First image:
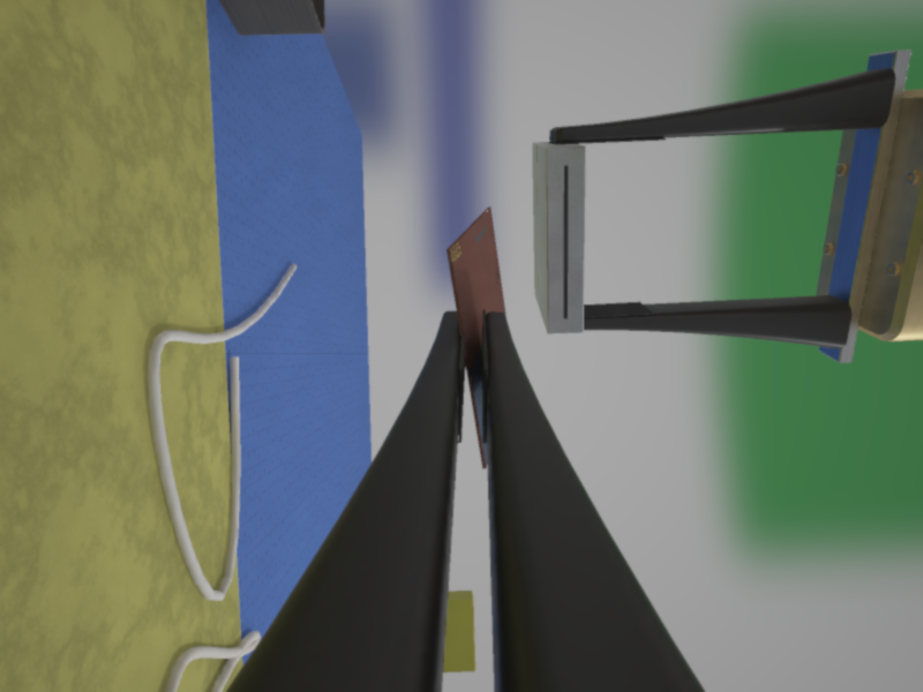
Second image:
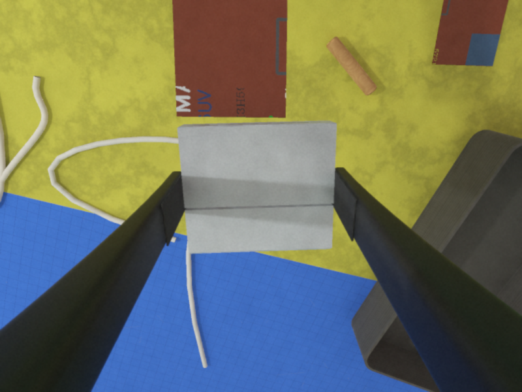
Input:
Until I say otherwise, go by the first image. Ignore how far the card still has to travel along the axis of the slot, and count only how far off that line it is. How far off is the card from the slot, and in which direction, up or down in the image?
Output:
13.2 mm down
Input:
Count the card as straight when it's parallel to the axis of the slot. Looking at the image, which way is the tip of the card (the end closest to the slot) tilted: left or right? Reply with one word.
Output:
right
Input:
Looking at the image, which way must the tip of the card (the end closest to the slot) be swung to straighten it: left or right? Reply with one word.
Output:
left
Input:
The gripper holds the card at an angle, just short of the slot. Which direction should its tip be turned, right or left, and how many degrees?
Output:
Left, 7 degrees
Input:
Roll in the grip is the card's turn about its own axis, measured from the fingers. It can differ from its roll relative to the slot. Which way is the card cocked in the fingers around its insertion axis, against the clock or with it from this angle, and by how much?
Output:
Against the clock, 10°
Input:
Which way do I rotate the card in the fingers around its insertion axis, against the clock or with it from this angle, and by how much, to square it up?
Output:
With the clock, 10°
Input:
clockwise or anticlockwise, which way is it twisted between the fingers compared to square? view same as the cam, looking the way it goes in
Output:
anticlockwise
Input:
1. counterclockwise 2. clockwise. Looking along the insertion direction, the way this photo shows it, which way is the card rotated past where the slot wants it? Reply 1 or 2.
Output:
1
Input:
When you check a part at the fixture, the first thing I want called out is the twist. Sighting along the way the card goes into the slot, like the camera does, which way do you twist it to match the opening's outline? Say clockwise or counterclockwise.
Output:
clockwise
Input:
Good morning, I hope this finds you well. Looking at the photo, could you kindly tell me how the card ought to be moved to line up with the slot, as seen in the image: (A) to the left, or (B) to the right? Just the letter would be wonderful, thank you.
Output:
B
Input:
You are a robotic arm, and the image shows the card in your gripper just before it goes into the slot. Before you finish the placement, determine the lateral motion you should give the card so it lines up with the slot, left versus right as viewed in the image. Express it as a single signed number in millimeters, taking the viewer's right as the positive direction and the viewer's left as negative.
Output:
+23.0 mm
